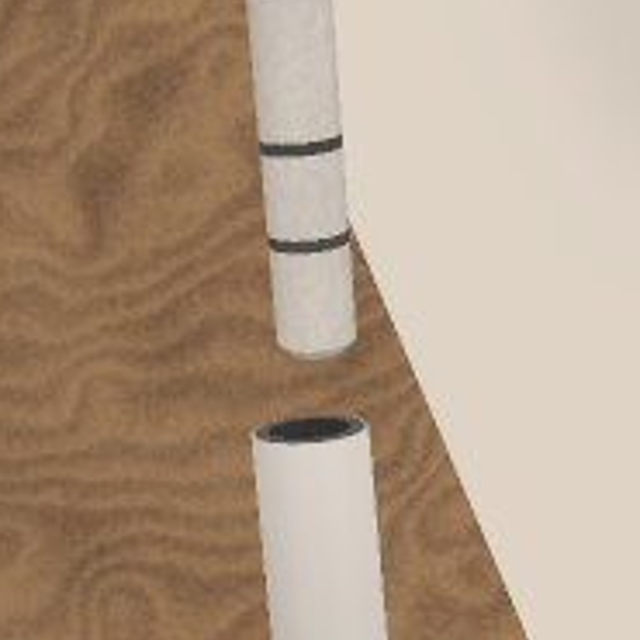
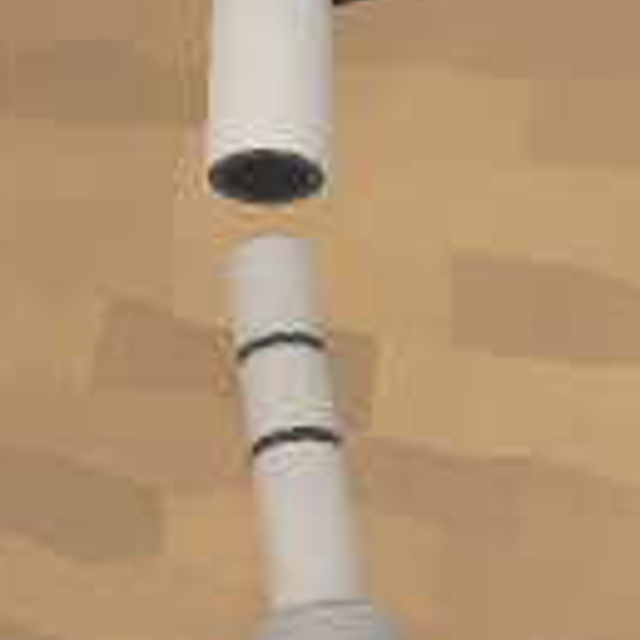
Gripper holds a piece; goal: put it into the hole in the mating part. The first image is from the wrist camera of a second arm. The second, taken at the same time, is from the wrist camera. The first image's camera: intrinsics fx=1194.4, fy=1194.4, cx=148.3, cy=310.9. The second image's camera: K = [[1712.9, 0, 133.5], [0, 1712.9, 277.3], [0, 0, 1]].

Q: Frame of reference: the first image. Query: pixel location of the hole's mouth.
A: x=309, y=428
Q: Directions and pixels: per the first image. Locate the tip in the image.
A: x=317, y=349
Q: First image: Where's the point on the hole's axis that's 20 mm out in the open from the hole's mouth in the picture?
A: x=286, y=186
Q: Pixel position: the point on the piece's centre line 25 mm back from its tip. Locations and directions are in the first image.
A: x=292, y=36
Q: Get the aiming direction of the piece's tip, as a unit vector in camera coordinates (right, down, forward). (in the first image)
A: [0.12, 0.94, 0.31]
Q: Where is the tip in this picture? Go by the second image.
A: x=264, y=247
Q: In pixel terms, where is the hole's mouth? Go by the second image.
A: x=266, y=178
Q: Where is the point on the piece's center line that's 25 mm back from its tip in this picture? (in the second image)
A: x=311, y=559
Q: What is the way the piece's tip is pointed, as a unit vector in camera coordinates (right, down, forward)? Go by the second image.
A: [-0.09, -0.86, 0.50]
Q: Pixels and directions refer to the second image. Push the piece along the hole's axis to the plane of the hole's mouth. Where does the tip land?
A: x=266, y=169
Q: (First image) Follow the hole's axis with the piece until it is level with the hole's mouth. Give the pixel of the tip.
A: x=324, y=429
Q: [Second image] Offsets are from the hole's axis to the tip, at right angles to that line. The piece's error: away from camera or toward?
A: Toward the camera.
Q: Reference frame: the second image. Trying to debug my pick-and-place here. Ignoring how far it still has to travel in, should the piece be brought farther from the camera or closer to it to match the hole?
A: Farther
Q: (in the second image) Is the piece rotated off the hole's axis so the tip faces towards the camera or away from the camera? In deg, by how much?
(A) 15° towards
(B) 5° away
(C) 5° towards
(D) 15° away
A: B
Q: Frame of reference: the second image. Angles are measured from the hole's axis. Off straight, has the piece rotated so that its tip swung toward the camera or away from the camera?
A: Away from the camera
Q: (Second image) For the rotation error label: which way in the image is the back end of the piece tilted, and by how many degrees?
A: Right, 9°
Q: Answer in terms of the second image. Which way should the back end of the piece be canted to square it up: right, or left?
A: It should be canted left.
